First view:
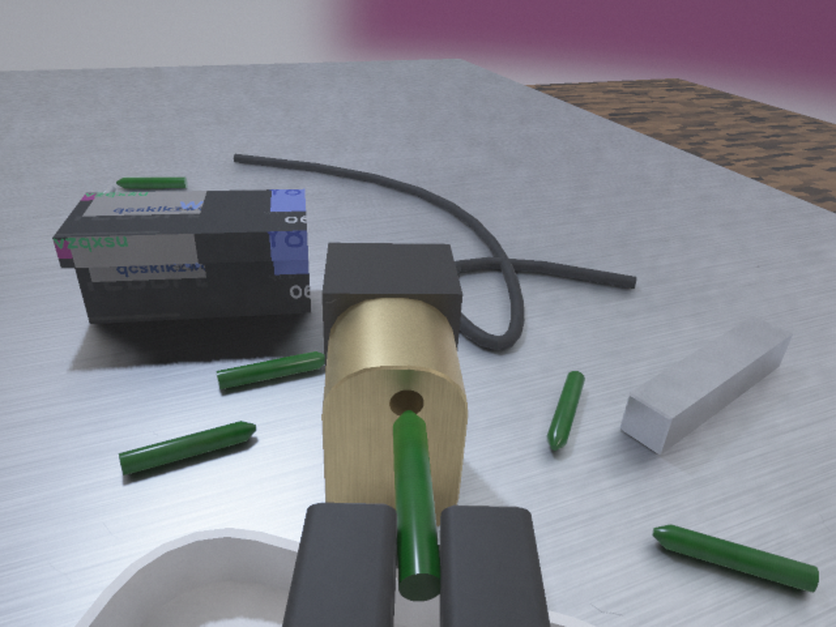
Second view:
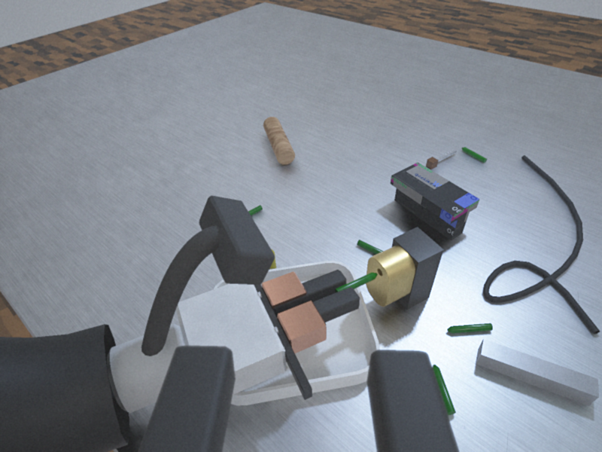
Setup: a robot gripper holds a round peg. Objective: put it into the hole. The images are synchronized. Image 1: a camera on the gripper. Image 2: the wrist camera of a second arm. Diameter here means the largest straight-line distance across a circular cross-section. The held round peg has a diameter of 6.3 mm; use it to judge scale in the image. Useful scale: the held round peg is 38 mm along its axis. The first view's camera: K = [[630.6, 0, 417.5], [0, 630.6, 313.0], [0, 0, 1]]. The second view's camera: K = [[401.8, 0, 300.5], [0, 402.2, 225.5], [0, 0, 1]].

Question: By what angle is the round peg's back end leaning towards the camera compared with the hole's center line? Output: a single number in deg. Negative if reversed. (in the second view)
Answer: 0
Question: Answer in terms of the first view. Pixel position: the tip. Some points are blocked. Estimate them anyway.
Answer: (408, 414)
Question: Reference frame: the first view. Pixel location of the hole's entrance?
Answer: (406, 403)
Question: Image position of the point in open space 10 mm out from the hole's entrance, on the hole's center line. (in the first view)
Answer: (409, 438)
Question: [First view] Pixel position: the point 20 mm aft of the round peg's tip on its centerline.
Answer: (414, 493)
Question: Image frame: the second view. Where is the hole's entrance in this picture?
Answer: (379, 272)
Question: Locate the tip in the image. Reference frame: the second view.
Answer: (376, 274)
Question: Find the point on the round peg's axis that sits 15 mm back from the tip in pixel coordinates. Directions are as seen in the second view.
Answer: (361, 281)
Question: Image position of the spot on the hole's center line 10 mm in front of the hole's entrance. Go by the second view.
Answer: (369, 277)
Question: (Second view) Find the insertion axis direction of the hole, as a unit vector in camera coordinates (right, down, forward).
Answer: [0.87, -0.36, 0.33]
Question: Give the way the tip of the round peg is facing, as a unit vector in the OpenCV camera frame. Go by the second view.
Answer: [0.88, -0.34, 0.34]
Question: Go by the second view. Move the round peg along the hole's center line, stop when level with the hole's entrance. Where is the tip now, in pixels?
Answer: (380, 272)
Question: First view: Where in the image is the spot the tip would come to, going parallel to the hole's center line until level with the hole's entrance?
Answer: (407, 403)
